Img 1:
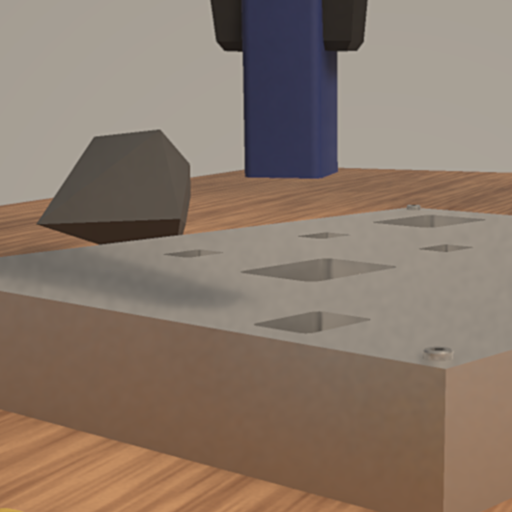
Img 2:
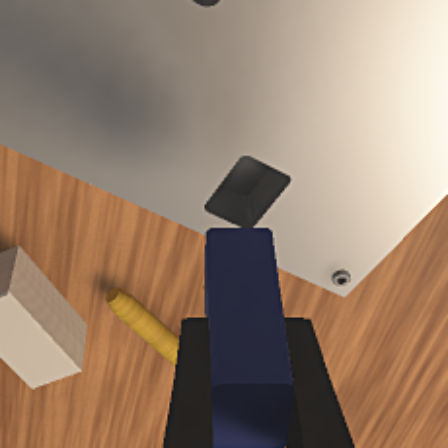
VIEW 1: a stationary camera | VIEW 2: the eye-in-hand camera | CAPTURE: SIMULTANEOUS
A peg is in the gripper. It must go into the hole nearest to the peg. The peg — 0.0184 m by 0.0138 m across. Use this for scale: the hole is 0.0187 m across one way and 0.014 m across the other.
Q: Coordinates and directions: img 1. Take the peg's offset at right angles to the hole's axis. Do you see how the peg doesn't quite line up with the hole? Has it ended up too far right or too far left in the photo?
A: It's ended up too far left.

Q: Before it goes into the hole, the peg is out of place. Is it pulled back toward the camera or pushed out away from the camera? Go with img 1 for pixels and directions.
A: Pushed out

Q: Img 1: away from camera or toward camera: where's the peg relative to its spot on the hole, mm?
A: away from camera, 2.9 mm
